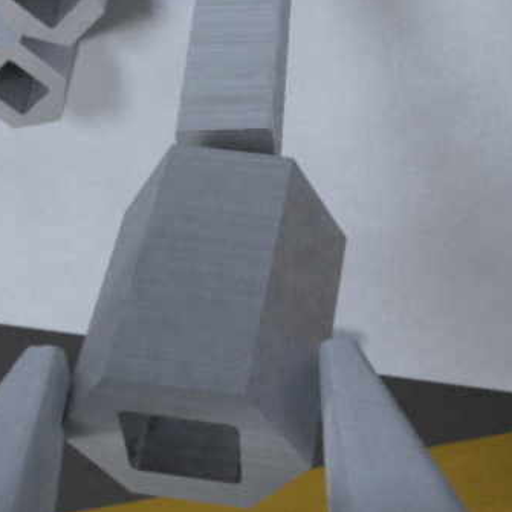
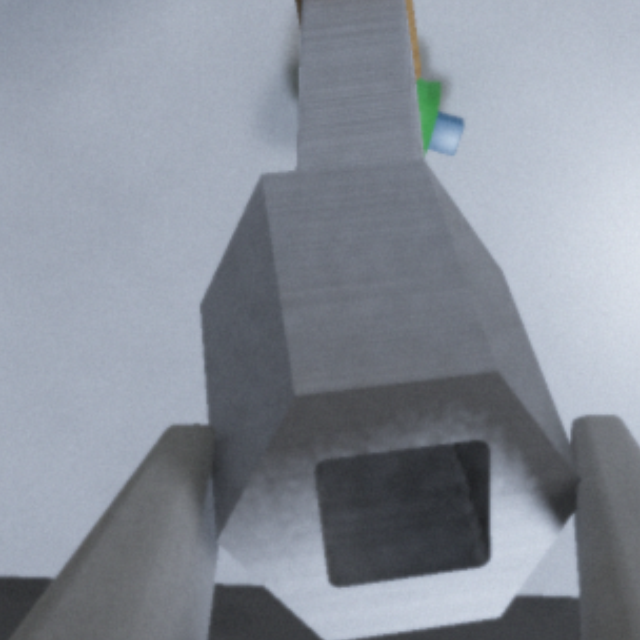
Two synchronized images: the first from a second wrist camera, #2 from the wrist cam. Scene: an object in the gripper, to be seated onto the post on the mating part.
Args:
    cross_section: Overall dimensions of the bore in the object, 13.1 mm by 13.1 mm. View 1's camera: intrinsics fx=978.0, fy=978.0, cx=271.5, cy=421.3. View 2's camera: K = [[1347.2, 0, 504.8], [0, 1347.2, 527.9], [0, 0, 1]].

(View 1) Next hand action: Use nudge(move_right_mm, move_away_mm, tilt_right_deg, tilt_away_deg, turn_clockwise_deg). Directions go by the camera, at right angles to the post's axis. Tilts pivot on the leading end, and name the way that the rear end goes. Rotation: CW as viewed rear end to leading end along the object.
nudge(-1.7, -0.2, 6, -2, -5)
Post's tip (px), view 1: [228, 167]
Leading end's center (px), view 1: [235, 222]
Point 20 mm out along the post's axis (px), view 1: [216, 281]
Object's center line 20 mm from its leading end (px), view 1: [205, 348]
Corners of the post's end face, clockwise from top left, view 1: [173, 130], [272, 128], [279, 201], [188, 202]
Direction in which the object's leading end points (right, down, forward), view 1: [0.15, -0.84, 0.52]
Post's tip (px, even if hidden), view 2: [368, 234]
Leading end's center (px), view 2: [353, 285]
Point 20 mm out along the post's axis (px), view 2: [373, 350]
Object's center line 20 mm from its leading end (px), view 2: [382, 410]
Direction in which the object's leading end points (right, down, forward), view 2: [-0.20, -0.65, 0.73]
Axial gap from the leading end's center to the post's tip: 9.7 mm
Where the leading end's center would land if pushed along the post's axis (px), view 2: [352, 232]
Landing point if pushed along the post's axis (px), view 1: [240, 169]

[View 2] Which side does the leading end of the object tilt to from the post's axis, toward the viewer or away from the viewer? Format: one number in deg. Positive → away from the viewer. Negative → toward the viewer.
1
